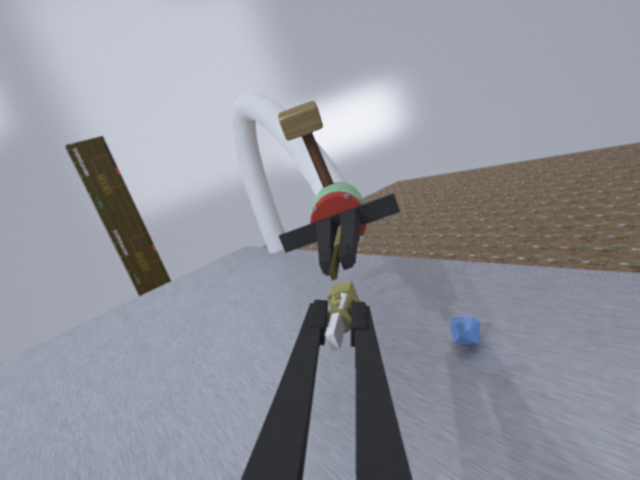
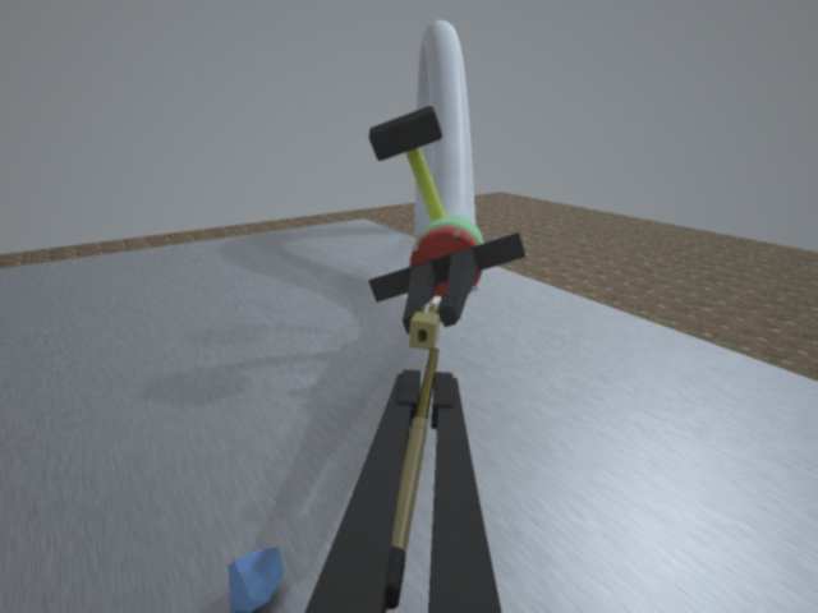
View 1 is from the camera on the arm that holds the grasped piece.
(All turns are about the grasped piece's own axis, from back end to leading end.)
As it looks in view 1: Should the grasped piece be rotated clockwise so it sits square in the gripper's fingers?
yes
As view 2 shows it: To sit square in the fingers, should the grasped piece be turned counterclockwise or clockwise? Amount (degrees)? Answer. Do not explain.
22 degrees counterclockwise
